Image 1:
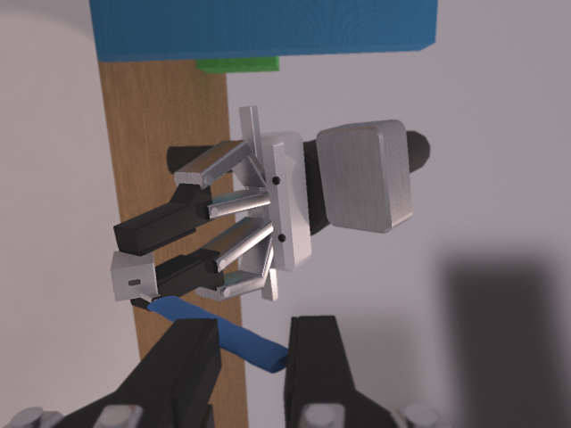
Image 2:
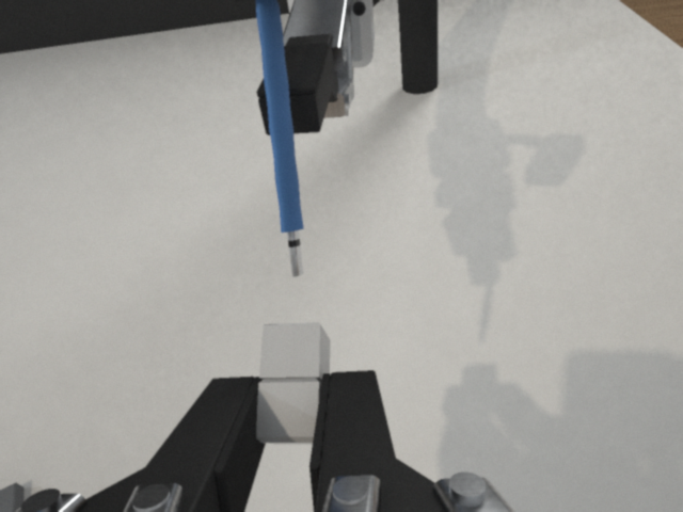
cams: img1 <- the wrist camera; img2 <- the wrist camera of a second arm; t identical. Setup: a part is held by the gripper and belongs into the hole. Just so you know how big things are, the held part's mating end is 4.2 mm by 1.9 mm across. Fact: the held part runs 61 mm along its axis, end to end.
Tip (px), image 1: [145, 293]
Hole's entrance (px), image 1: [134, 282]
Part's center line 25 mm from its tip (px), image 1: [191, 316]
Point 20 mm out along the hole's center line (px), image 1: [133, 305]
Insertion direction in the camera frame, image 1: [-0.34, -0.20, 0.92]
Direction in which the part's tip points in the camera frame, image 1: [-0.77, -0.15, 0.62]
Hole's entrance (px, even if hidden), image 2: [298, 331]
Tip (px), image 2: [297, 275]
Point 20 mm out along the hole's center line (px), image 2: [301, 252]
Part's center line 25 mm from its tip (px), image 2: [285, 167]
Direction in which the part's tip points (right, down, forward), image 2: [0.10, 0.99, 0.11]
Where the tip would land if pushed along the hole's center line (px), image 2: [295, 327]
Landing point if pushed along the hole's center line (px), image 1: [144, 280]
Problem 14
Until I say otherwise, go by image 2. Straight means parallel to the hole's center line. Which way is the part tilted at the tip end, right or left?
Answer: Right
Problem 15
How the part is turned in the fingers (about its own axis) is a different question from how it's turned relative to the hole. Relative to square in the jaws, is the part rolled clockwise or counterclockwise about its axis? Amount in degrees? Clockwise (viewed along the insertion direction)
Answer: Clockwise, 12°
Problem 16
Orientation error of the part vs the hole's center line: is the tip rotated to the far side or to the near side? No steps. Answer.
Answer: Far side
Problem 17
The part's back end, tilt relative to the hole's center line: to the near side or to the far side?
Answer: Near side
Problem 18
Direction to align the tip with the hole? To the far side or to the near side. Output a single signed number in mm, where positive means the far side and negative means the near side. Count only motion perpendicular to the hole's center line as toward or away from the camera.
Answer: 3.5
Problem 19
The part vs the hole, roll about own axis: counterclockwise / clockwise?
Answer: Clockwise
